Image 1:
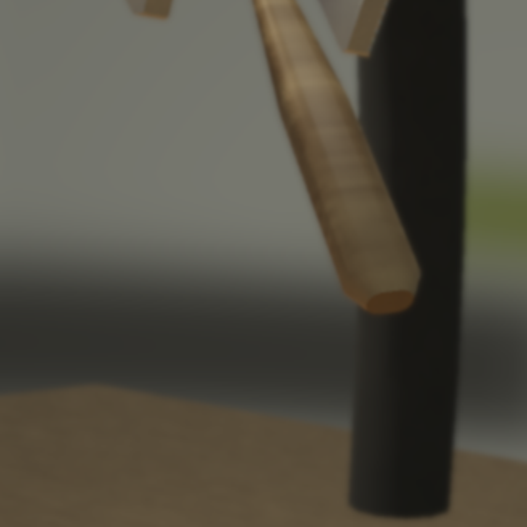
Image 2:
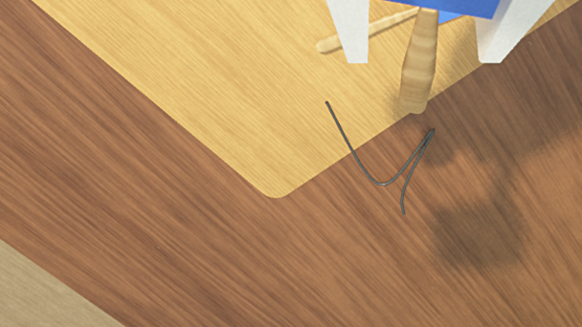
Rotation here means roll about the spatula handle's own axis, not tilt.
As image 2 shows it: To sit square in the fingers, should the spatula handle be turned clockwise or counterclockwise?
counterclockwise
